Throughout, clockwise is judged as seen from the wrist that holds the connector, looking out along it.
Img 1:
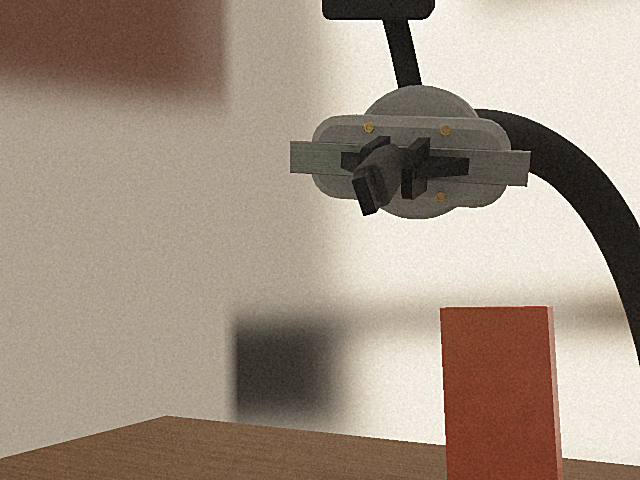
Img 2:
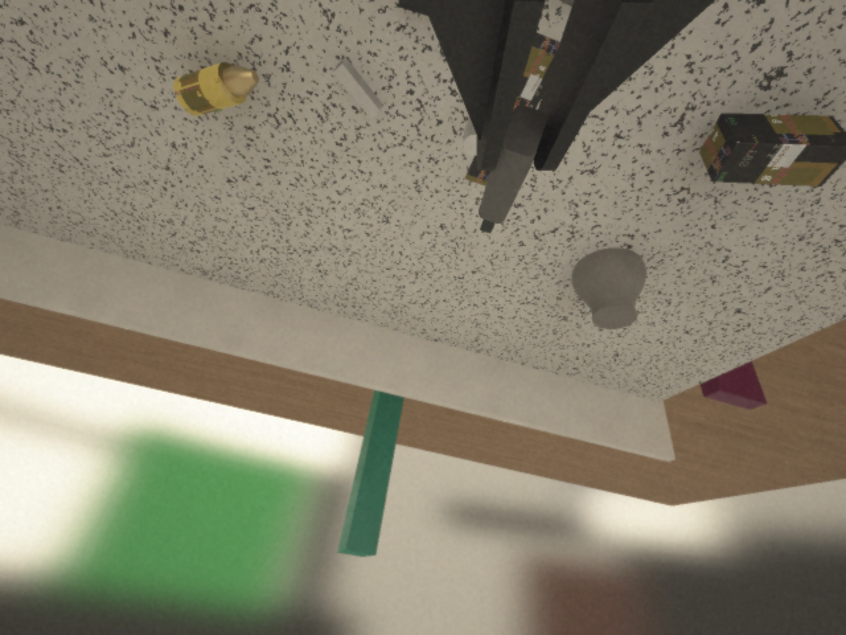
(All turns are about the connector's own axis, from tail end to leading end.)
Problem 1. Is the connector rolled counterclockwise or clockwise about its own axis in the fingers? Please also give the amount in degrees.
Clockwise, 19.7 degrees
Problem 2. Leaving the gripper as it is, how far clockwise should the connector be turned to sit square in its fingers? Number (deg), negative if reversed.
-19.7
